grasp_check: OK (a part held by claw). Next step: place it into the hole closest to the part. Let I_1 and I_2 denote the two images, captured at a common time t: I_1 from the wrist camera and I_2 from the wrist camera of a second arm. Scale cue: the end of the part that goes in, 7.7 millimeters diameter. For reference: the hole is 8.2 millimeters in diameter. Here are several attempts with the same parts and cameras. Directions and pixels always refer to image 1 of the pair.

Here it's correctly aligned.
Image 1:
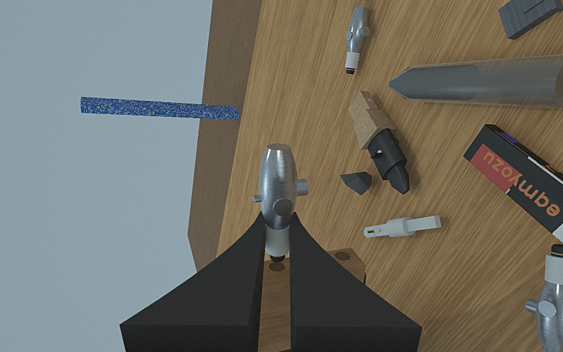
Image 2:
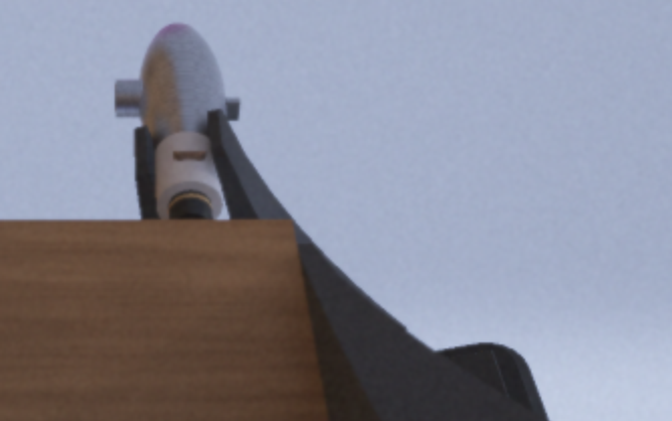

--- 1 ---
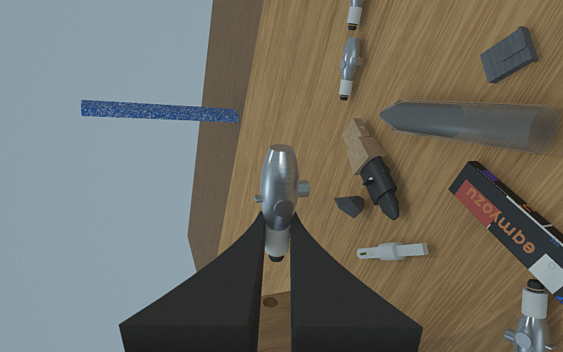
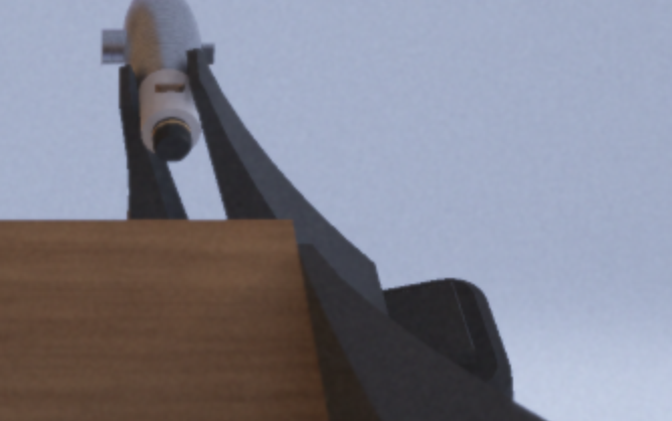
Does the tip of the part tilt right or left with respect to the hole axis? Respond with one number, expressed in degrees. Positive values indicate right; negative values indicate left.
-2
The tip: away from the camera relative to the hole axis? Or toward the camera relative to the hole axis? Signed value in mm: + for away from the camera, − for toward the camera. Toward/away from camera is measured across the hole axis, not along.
-2
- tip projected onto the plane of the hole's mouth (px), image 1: [275, 305]
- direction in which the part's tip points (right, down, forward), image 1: [-0.05, 0.90, 0.43]
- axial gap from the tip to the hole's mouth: 30 mm

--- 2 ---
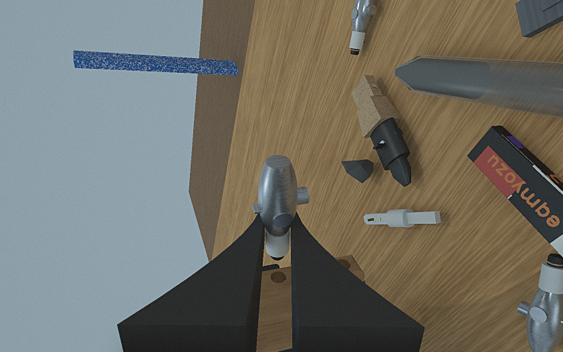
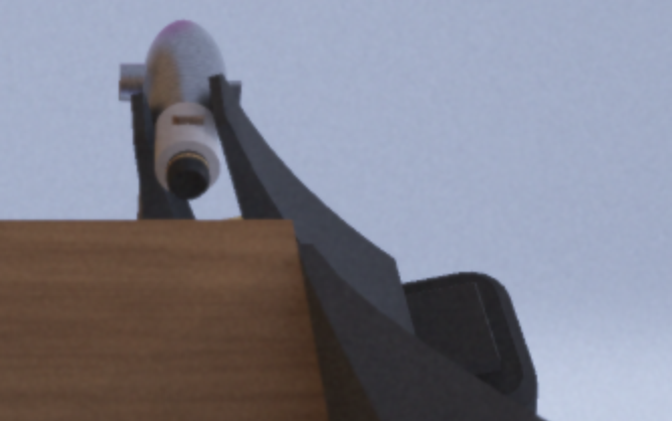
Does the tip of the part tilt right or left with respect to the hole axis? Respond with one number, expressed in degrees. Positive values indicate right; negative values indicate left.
0
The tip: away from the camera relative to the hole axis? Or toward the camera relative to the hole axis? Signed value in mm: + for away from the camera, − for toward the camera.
4
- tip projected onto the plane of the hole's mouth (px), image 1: [277, 270]
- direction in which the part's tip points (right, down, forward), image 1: [-0.02, 0.78, 0.63]
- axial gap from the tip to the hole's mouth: 11 mm

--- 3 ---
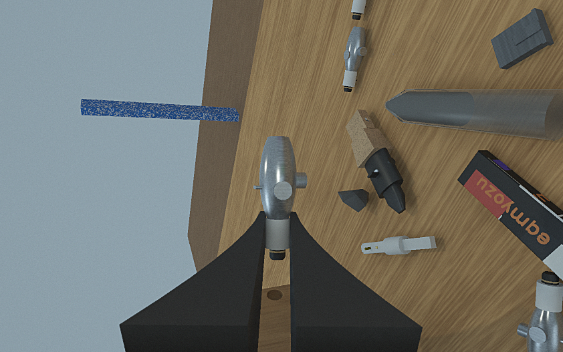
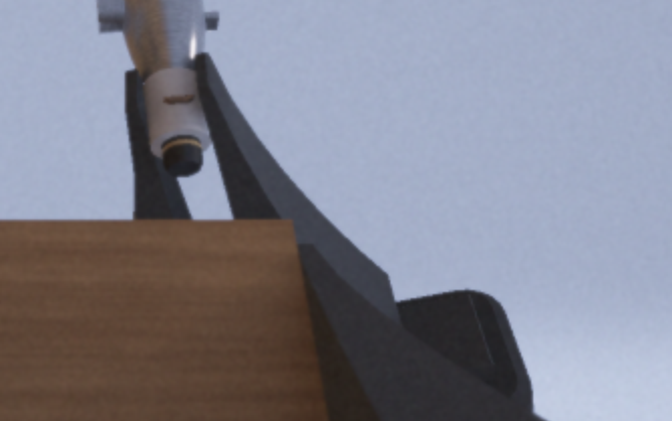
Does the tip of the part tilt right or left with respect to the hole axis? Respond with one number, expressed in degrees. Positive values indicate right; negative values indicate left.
0
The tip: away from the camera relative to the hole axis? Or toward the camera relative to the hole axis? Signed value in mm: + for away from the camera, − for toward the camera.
-4
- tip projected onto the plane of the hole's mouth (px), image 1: [277, 299]
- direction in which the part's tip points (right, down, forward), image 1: [-0.01, 1.00, 0.04]
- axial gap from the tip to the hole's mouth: 25 mm
